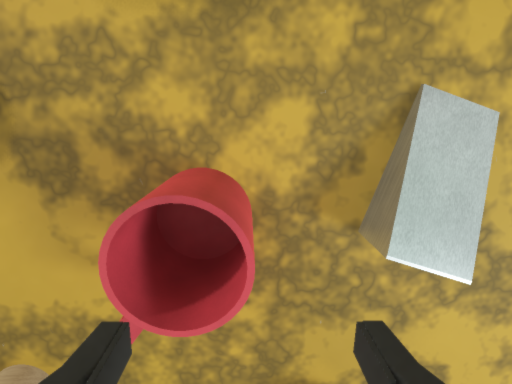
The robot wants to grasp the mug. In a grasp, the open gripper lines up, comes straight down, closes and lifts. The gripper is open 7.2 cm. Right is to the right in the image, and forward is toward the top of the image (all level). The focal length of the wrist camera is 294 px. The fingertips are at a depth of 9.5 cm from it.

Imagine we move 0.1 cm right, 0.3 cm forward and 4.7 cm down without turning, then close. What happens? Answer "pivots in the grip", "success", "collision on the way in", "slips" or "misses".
success

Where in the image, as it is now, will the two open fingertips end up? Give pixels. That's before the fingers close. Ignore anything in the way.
(170, 260) and (321, 261)

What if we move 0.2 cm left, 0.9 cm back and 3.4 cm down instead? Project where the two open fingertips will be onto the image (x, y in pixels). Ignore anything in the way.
(158, 299) and (321, 299)
